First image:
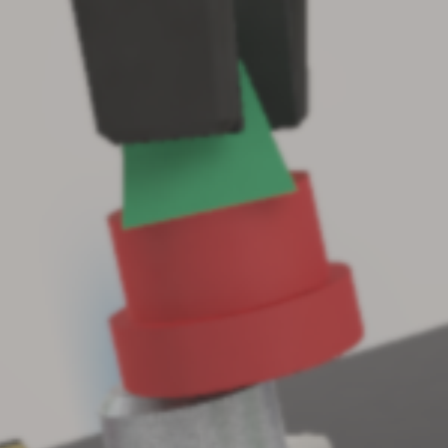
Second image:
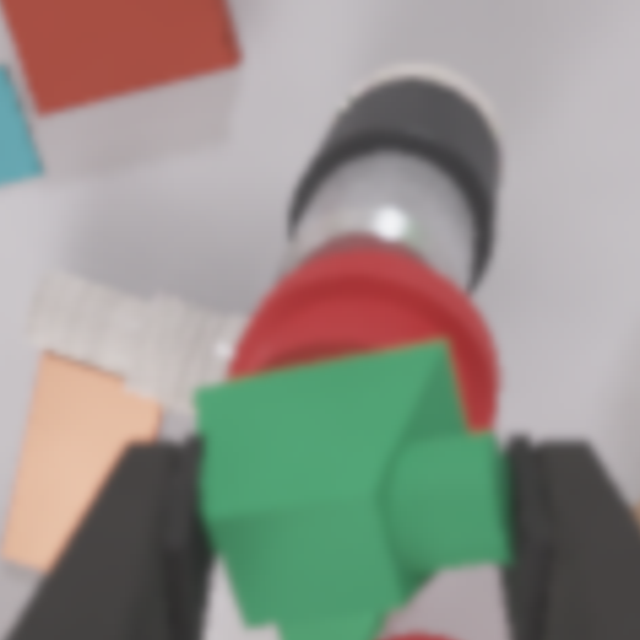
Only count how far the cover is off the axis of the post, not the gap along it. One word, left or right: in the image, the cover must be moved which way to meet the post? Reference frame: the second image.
left

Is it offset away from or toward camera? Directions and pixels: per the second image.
Away

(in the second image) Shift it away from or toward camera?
Toward

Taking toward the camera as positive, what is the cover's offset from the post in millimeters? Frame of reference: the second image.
-8.1 mm
